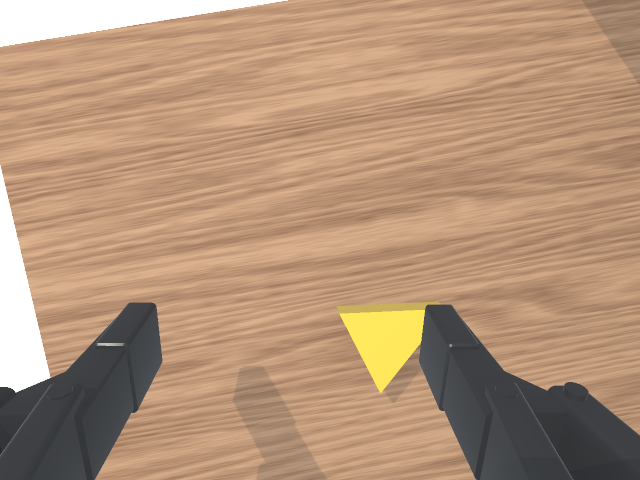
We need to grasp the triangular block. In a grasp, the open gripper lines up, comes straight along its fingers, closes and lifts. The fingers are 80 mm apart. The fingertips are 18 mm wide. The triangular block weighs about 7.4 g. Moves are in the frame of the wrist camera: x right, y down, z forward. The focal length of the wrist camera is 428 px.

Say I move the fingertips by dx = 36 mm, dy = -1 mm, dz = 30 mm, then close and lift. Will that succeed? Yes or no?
No

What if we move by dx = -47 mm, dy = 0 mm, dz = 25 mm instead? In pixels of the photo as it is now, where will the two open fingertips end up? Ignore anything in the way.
(55, 318) and (277, 319)

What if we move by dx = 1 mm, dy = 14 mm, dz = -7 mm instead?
(154, 387) and (431, 386)

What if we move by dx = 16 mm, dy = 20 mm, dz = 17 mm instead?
(225, 381) and (455, 380)

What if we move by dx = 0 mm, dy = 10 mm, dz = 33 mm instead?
(192, 341) and (401, 341)

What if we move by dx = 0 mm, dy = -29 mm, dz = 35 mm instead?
(194, 239) and (400, 242)
